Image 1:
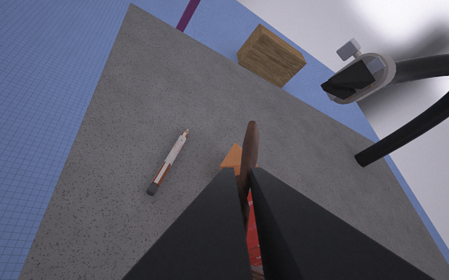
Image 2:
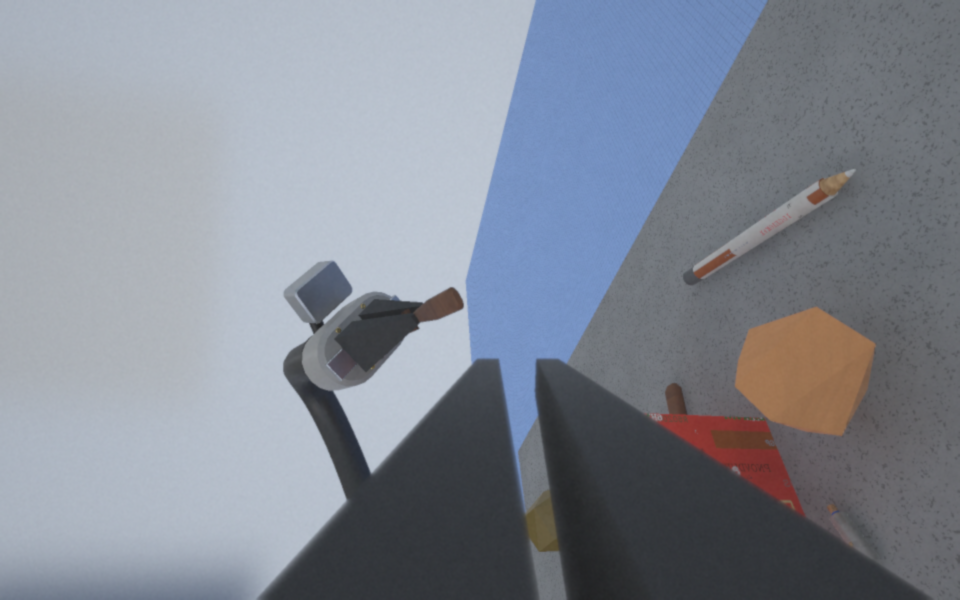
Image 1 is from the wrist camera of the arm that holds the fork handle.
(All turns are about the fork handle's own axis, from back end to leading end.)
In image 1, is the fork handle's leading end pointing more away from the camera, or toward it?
away
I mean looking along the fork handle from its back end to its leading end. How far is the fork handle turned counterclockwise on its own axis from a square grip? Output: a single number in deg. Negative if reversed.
16
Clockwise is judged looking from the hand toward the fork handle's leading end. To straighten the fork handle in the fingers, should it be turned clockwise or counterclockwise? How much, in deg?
16 deg clockwise
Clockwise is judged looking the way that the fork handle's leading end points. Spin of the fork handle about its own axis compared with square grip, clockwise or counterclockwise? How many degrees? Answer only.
16 deg counterclockwise
